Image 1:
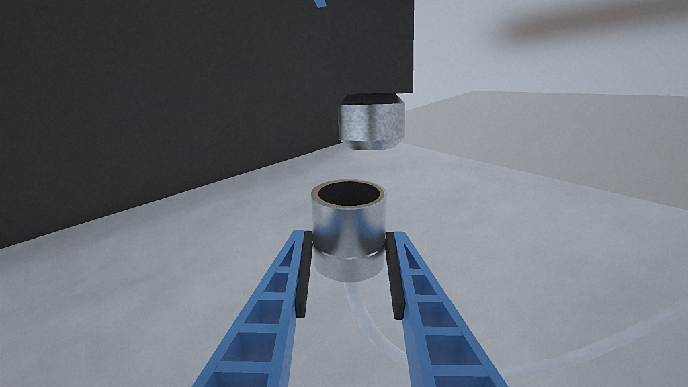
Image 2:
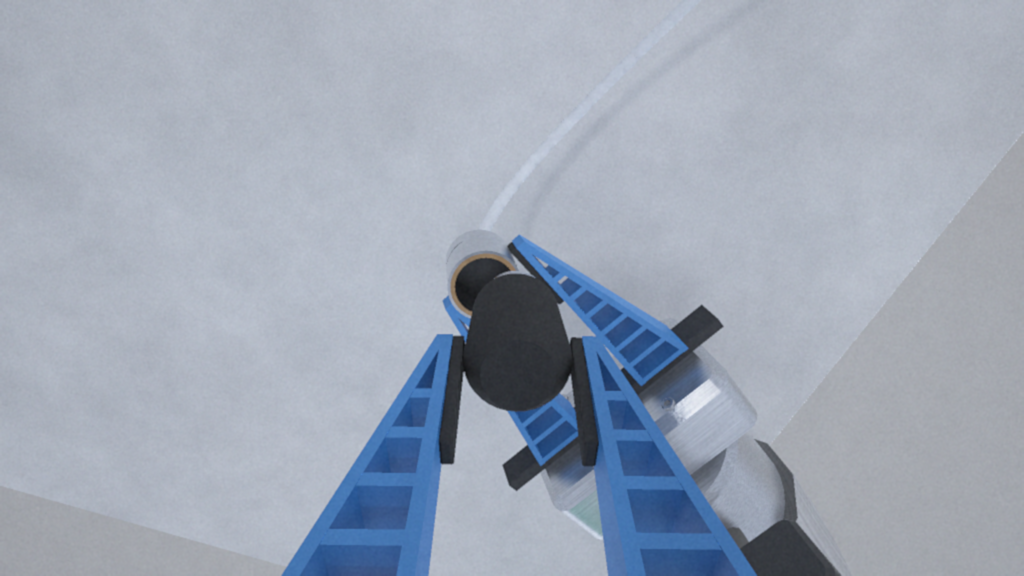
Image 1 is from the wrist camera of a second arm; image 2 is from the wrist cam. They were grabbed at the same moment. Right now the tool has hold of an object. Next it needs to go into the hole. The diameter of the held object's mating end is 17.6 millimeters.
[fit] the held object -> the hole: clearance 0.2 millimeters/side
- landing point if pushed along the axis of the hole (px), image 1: x=370, y=197
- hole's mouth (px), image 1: x=349, y=192
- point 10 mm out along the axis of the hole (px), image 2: x=488, y=299
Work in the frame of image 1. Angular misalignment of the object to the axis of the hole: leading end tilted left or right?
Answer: right
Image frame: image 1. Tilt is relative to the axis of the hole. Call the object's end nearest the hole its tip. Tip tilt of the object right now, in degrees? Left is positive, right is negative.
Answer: -1.7°
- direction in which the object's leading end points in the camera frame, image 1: [0.03, 0.98, 0.22]
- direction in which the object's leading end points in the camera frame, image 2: [0.00, -0.24, 0.97]
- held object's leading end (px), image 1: x=371, y=147
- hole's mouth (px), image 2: x=485, y=286
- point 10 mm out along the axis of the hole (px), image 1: x=349, y=160
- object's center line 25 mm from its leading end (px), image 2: x=516, y=329
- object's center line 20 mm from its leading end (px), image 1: x=370, y=70
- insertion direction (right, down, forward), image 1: [0.01, 0.92, 0.38]
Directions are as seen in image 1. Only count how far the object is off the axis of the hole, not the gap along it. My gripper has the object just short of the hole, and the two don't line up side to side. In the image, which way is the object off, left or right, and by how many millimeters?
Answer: Right, 6.3 mm
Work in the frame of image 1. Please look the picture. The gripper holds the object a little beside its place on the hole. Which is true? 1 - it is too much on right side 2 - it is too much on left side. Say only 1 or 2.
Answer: 1
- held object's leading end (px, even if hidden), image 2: x=515, y=300
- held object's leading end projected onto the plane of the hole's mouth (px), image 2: x=508, y=281
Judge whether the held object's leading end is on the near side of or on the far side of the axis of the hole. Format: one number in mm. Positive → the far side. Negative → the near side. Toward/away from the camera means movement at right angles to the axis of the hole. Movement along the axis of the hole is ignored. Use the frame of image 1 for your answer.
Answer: -3.2
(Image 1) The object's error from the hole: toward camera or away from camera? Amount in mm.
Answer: Toward camera, 3.2 mm.
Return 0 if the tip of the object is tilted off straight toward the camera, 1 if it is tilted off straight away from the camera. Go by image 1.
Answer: 0
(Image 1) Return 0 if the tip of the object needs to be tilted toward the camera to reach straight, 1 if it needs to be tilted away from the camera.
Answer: 1
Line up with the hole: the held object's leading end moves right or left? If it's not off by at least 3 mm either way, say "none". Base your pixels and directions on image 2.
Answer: left
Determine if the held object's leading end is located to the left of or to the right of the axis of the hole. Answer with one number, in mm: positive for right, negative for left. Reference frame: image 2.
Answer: 7.0
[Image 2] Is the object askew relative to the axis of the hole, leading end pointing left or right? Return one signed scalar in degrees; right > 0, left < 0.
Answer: 5.3
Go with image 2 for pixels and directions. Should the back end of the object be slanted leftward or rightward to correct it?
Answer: It should be slanted rightward.
